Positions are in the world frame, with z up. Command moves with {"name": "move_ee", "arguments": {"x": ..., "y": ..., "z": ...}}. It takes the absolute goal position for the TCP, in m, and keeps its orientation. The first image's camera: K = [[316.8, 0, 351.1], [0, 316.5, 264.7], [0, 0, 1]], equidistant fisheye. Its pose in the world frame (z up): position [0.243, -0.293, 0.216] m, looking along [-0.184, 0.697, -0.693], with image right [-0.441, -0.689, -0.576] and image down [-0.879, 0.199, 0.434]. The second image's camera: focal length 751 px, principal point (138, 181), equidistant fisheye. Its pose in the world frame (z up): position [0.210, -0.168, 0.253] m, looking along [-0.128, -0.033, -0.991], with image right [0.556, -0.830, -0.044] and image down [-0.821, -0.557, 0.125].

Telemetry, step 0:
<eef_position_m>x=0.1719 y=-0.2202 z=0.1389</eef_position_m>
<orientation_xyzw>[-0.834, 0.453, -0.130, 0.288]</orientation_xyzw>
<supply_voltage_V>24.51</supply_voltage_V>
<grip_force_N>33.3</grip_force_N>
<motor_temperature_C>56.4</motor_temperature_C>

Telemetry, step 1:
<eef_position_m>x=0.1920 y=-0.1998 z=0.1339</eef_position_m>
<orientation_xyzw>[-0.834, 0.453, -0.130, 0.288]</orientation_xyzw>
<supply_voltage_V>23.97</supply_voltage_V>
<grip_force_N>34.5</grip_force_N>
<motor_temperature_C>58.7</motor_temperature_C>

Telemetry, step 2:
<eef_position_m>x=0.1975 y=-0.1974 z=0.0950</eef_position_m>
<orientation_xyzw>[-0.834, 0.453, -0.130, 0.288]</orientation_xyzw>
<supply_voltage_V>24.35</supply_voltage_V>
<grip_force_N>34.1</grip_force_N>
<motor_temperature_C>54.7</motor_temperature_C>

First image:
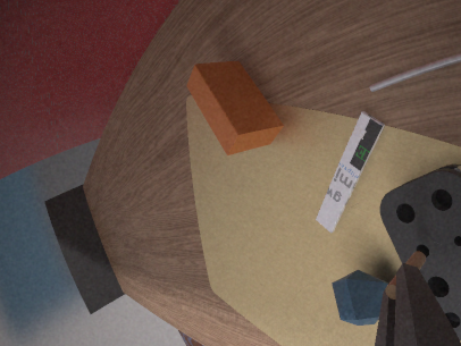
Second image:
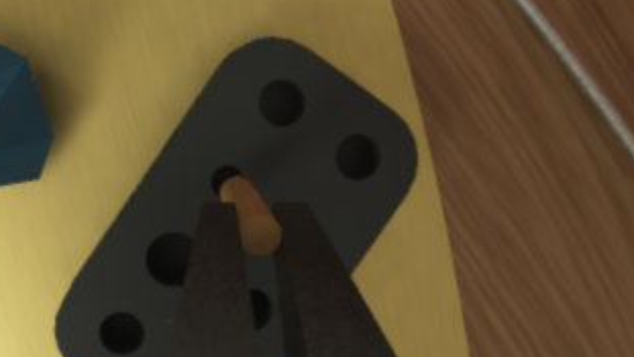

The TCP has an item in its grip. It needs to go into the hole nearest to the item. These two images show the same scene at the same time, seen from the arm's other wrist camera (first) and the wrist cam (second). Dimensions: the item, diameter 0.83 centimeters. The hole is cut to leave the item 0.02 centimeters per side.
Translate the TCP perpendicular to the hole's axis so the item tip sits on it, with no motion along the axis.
{"name": "move_ee", "arguments": {"x": 0.1978, "y": -0.1952, "z": 0.0950}}
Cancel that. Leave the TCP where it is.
{"name": "move_ee", "arguments": {"x": 0.1975, "y": -0.1974, "z": 0.0950}}
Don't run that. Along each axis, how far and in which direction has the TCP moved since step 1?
x=0.0055 y=0.0024 z=-0.0389
